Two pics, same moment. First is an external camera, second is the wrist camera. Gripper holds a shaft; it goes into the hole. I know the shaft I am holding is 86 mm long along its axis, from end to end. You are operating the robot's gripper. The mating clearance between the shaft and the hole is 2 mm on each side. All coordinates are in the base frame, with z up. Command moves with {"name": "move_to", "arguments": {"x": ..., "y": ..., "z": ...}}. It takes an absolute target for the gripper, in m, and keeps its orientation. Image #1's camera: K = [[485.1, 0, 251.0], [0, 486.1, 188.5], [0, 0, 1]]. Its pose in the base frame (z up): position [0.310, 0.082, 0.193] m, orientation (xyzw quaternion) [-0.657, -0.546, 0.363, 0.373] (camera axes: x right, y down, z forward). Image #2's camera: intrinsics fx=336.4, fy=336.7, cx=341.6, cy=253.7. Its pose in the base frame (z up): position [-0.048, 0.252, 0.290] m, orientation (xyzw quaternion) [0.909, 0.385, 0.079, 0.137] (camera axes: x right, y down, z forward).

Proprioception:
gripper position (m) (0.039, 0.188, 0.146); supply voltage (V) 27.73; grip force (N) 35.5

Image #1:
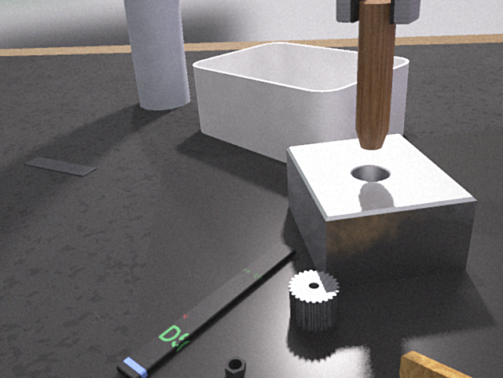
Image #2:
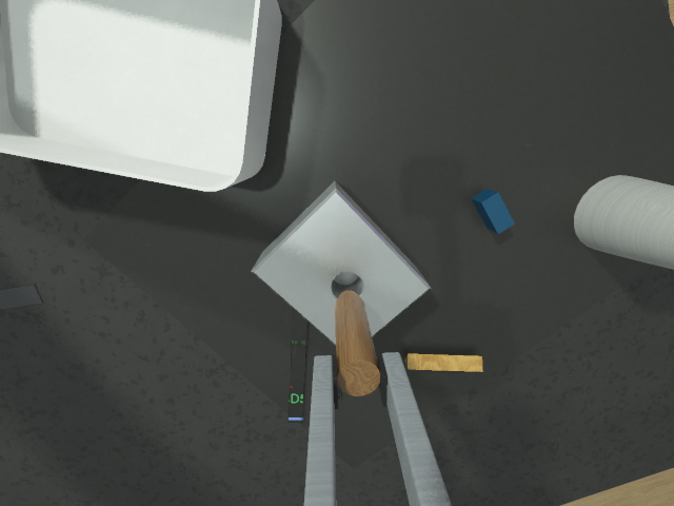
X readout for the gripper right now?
0.039
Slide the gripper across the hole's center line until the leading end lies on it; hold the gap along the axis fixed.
{"name": "move_to", "arguments": {"x": 0.038, "y": 0.189, "z": 0.146}}
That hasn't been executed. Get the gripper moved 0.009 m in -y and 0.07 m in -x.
{"name": "move_to", "arguments": {"x": -0.031, "y": 0.179, "z": 0.146}}
